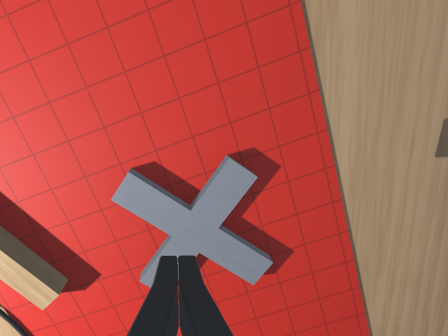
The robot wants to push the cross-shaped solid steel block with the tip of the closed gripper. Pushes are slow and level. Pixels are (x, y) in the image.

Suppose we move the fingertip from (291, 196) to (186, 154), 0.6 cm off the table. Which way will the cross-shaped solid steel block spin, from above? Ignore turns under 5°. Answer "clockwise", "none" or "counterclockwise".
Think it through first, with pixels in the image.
In the image, it goes mostly left.
The center of mass is at (194, 229).
The push's line passes above the center of mass.
Pushing left, above the center of mass, turns it counterclockwise.
Answer: counterclockwise
